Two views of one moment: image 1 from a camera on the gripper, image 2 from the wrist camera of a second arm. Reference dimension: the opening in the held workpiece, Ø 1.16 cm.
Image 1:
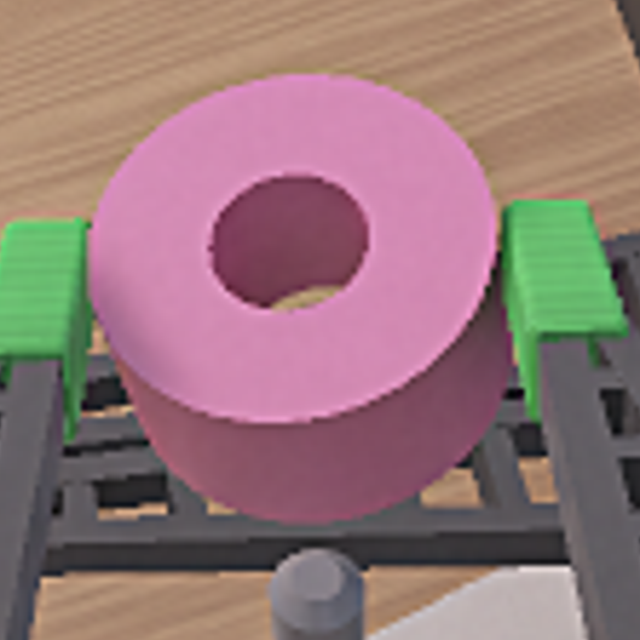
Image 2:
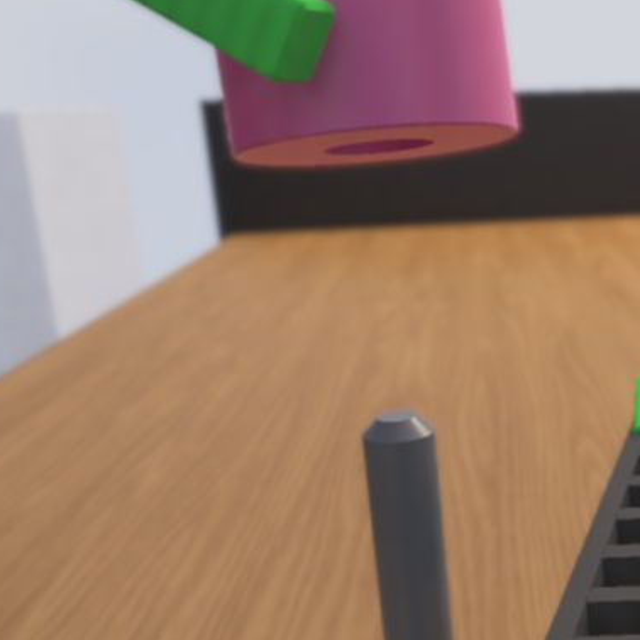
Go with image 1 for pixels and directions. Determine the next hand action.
Tilt the held workpiece's rear end 7° to the right and 6° further from the camera, pivoting on its lower end. Move the held workpiece 2 mm nearer to the camera. Then slide it straight on.
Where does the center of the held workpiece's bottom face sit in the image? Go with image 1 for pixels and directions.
(320, 352)
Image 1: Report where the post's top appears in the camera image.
(316, 578)
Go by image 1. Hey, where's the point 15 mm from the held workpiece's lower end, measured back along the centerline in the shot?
(290, 248)
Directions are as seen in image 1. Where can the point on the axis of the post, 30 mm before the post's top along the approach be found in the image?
(306, 368)
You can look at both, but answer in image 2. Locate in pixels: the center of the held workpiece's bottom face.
(379, 147)
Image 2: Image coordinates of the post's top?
(396, 416)
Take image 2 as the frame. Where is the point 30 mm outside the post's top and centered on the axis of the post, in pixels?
(370, 145)
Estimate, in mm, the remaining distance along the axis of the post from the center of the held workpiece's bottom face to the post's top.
30 mm
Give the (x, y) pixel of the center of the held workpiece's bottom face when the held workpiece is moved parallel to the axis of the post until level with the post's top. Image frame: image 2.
(405, 419)
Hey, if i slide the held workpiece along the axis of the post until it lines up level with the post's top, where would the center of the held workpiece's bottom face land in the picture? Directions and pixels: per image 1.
(329, 562)
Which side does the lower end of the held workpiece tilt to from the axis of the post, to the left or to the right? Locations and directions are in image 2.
right
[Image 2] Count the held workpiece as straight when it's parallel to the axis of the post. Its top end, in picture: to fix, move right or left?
right
